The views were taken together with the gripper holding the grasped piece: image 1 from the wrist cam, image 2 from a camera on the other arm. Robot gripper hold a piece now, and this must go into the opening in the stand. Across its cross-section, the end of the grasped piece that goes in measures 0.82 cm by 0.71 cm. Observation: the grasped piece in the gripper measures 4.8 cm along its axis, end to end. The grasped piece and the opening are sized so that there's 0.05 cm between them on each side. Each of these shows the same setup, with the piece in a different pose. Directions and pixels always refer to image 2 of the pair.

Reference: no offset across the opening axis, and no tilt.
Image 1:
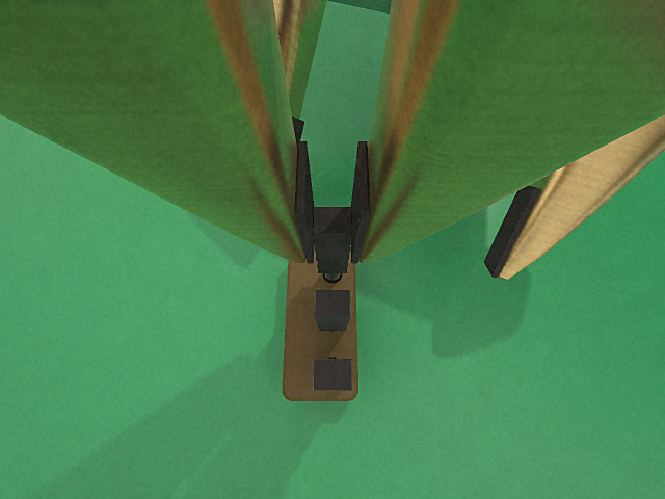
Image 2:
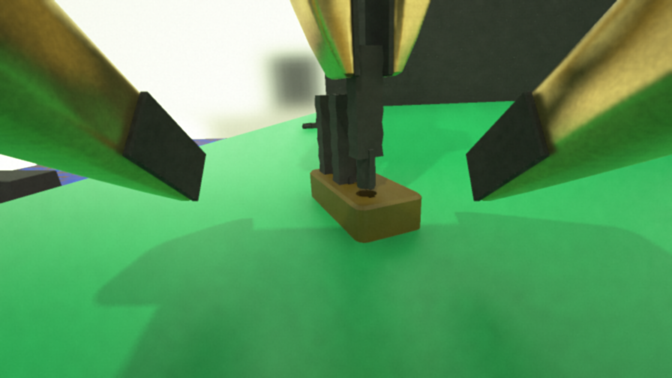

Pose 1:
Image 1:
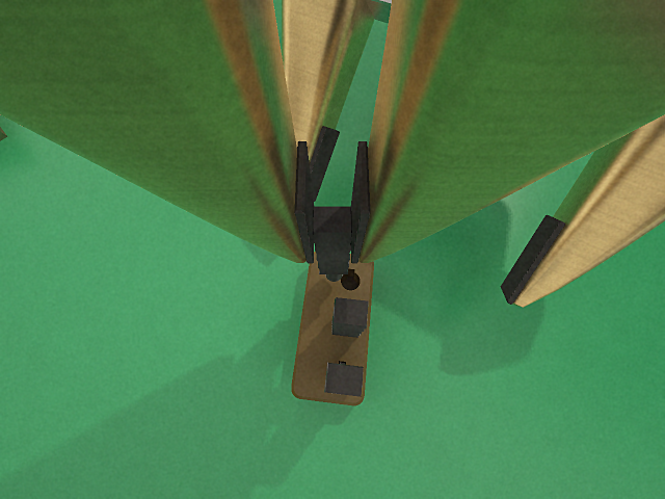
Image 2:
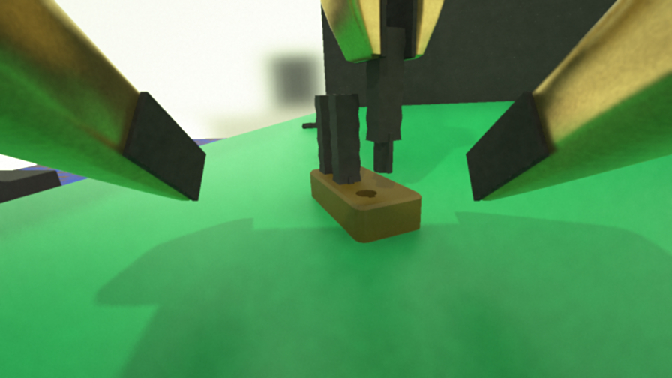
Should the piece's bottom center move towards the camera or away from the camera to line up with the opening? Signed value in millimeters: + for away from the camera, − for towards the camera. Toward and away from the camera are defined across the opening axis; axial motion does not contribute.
-3.1
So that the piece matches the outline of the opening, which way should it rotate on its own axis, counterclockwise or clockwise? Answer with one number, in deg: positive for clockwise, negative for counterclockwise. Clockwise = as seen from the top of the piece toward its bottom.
+7
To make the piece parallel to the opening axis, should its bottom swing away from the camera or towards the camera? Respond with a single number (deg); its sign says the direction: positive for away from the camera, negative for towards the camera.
0
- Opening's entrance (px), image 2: [366, 193]
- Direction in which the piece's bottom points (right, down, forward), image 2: [0.03, 0.94, 0.33]

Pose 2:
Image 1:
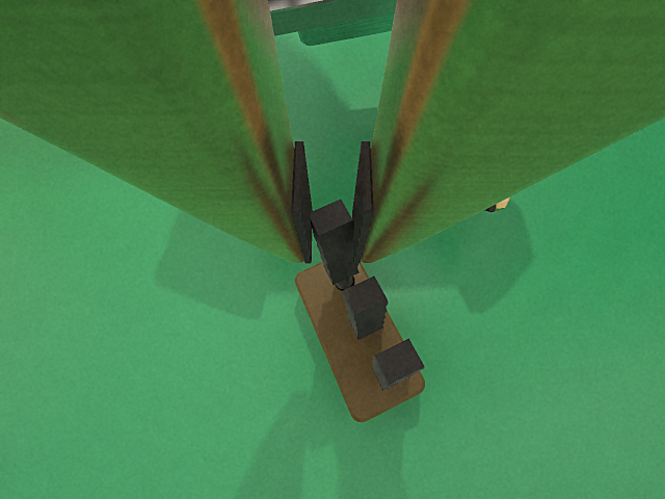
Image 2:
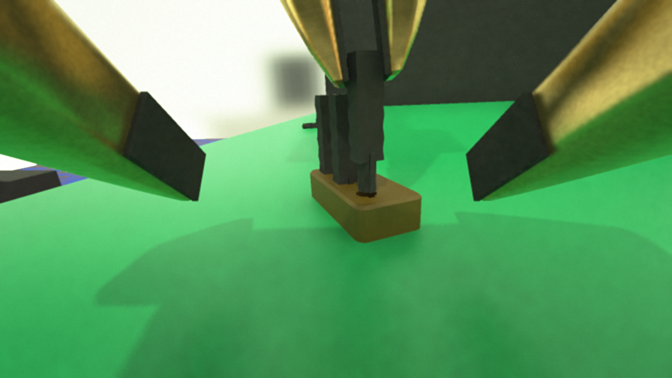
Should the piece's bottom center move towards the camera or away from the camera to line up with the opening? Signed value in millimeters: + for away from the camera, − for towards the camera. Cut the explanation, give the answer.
-0.2
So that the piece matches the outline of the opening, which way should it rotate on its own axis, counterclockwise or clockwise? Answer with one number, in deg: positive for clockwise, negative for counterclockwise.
0
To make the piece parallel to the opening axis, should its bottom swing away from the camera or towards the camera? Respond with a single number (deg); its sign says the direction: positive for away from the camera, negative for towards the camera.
0
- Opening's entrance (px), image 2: [366, 193]
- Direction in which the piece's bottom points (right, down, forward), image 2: [0.05, 0.94, 0.32]
